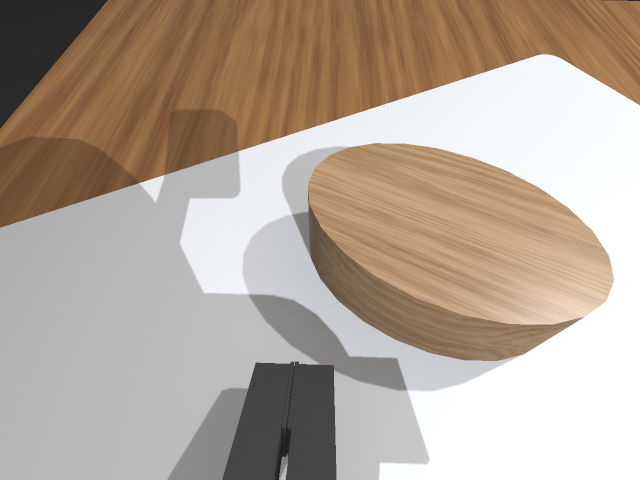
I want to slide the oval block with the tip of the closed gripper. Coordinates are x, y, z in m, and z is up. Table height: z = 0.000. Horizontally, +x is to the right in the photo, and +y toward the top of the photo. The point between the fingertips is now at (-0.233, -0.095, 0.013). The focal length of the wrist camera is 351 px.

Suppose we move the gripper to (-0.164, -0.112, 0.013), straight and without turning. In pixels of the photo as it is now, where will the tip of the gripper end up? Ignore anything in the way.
(513, 430)

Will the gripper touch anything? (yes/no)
no

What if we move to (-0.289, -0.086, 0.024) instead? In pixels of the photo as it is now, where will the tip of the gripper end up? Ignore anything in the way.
(122, 335)

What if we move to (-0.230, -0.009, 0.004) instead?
(309, 197)

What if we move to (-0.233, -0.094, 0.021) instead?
(293, 363)

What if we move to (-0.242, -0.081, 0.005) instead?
(275, 338)

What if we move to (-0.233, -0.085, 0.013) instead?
(296, 343)

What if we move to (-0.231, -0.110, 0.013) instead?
(300, 422)
